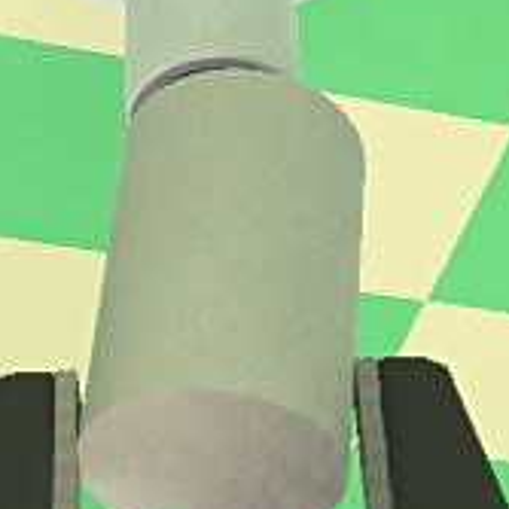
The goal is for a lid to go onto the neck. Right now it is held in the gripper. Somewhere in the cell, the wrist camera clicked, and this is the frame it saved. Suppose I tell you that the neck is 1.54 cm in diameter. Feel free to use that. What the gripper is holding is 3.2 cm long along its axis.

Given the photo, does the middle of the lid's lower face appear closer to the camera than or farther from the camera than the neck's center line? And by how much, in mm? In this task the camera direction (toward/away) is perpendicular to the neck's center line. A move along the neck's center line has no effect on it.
0.3 mm farther
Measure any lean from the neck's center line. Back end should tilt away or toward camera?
toward
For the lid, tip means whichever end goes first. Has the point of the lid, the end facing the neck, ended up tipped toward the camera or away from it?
Toward the camera
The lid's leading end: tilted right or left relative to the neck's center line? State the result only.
Right
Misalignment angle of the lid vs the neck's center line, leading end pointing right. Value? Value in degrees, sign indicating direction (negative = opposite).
7
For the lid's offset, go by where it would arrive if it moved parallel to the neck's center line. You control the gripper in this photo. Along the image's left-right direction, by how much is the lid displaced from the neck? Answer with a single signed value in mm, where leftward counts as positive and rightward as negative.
-2.4 mm
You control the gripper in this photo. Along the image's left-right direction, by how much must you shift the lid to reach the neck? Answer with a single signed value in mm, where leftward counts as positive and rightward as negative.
+2.4 mm
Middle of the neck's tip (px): [215, 125]
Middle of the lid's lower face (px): [245, 157]
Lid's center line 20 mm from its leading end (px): [225, 344]
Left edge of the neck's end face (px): [125, 130]
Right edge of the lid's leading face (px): [365, 161]
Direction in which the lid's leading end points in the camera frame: [0.06, -0.83, 0.55]
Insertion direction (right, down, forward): [-0.06, -0.82, 0.57]
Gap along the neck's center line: 3.7 mm
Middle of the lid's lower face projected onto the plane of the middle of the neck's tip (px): [243, 126]
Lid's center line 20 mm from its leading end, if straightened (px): [256, 339]
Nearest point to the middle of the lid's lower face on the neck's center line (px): [217, 156]
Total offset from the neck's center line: 2.4 mm
